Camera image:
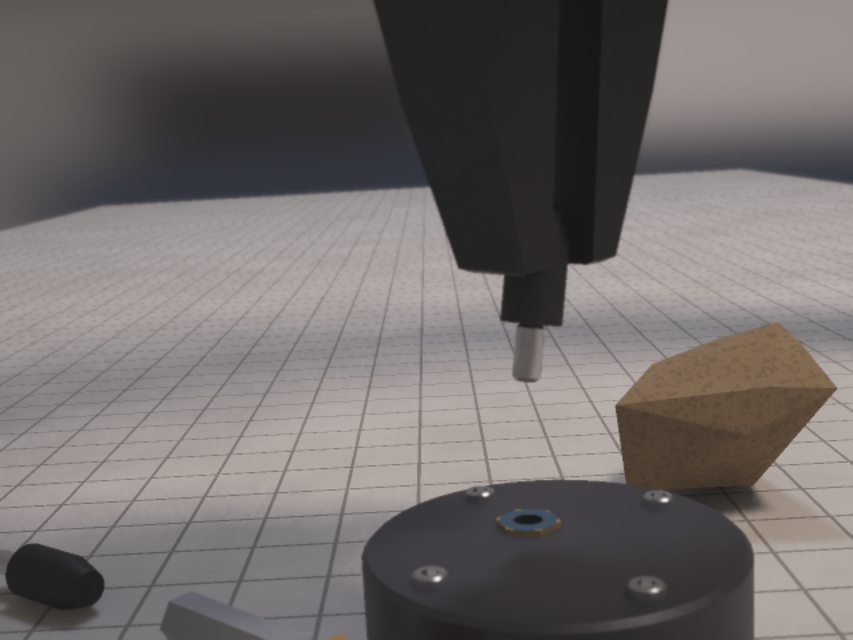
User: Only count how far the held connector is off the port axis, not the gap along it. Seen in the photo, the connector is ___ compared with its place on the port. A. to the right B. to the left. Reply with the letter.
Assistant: A
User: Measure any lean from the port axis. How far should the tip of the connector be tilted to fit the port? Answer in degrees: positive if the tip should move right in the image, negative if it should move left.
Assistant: +7°
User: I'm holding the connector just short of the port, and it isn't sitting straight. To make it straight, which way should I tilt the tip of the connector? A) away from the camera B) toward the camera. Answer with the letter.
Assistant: A
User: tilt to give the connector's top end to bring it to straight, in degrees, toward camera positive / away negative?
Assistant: +8°
